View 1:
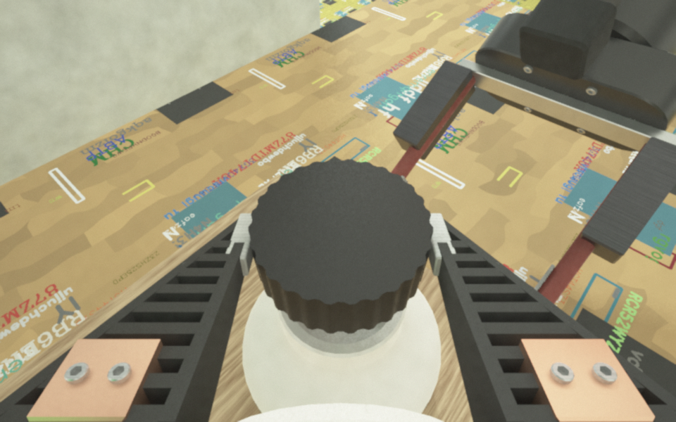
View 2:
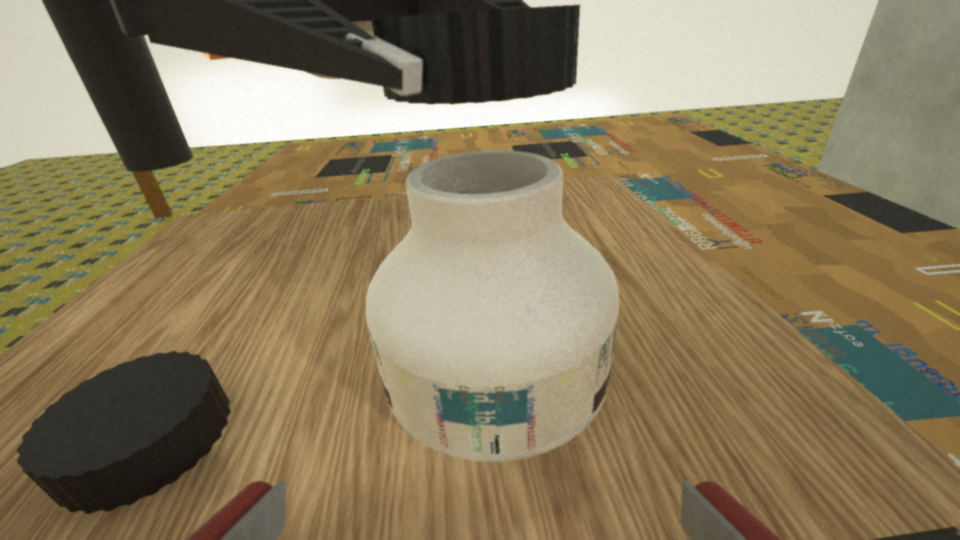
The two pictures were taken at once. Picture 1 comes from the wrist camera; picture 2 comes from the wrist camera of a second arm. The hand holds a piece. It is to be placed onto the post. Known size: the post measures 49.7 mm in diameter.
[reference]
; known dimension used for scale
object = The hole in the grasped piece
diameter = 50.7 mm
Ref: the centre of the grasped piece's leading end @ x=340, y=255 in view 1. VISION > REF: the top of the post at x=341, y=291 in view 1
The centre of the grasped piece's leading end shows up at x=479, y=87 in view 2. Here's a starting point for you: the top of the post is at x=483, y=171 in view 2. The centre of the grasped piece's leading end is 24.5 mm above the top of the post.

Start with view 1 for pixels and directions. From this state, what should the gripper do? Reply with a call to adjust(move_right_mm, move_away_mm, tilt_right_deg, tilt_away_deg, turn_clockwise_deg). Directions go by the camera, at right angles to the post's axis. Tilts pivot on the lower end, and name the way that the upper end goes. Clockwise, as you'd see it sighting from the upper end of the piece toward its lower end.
adjust(0.4, -0.1, 0, 0, 0)
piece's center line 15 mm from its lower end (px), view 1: x=340, y=227
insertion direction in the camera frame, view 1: [0.00, 0.65, 0.76]
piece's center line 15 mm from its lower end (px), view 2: x=476, y=26
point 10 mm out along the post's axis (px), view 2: x=481, y=138
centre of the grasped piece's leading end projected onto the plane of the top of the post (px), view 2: x=484, y=170
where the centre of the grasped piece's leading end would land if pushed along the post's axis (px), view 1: x=340, y=291
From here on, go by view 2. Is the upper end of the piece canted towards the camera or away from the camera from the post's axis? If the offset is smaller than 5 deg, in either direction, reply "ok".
ok
